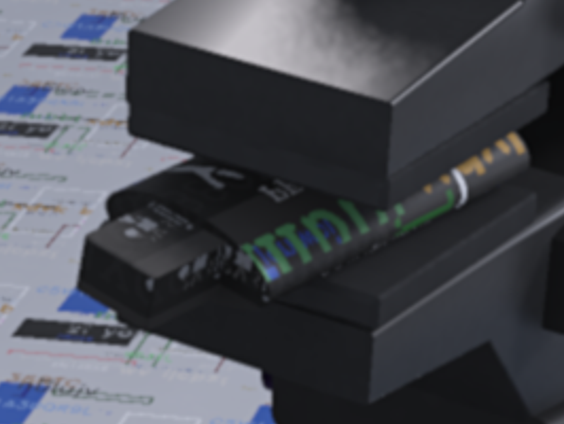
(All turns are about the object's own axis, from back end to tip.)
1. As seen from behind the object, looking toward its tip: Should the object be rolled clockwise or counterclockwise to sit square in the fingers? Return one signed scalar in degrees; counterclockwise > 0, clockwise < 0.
-9
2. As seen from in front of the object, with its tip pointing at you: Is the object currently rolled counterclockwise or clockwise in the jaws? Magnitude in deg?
9° clockwise
